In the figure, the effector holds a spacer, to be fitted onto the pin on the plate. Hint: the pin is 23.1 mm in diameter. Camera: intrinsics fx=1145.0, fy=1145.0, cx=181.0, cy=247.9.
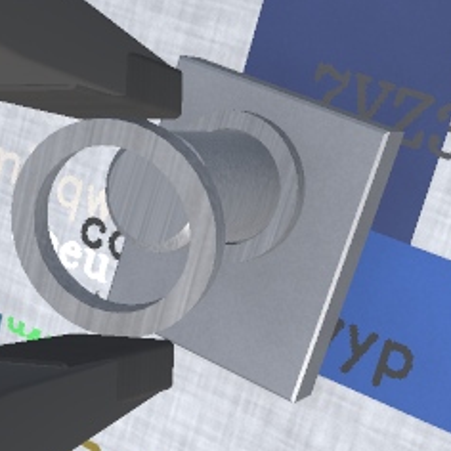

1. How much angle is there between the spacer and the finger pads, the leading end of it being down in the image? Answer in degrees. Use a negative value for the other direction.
-14.2
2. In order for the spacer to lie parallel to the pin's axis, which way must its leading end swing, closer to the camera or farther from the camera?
Closer
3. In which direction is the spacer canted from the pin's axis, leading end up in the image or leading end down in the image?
Up
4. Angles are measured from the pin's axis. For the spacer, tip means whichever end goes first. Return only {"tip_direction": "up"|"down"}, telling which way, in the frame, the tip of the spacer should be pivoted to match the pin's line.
{"tip_direction": "down"}
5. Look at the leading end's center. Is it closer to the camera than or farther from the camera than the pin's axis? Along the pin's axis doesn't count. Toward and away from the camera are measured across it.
Closer
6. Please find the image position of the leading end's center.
[122, 224]
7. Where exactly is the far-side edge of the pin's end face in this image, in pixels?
[108, 196]
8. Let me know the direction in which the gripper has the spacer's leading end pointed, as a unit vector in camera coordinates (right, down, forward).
[0.37, -0.25, 0.90]
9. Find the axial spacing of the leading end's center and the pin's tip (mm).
43.3 mm
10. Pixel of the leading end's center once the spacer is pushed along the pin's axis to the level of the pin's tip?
[251, 209]
